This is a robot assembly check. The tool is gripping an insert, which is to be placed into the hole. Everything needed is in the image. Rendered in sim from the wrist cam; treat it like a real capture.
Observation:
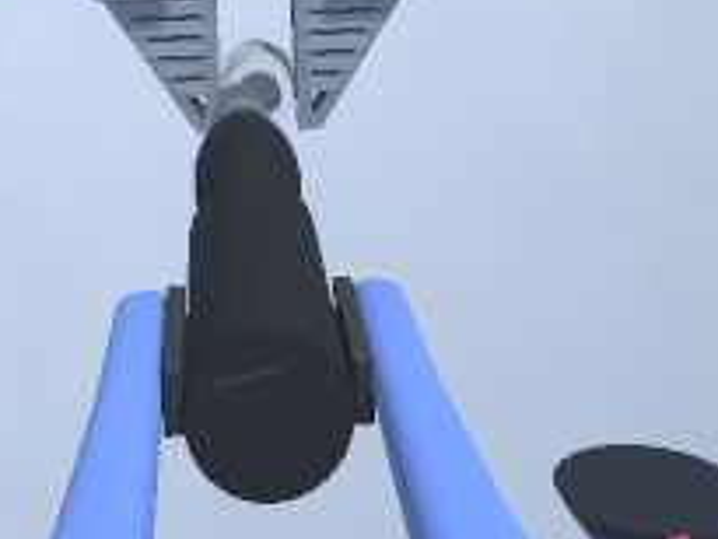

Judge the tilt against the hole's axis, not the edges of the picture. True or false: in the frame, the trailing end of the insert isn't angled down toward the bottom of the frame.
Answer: False
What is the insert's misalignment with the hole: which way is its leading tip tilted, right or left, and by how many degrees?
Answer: Left, 2 degrees
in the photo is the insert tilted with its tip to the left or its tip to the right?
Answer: left
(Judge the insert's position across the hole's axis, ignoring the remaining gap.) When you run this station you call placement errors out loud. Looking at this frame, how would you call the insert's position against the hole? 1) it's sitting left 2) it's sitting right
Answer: 1
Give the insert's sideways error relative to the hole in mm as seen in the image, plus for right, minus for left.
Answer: -3.9 mm
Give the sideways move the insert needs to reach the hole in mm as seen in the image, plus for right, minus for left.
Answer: +3.9 mm
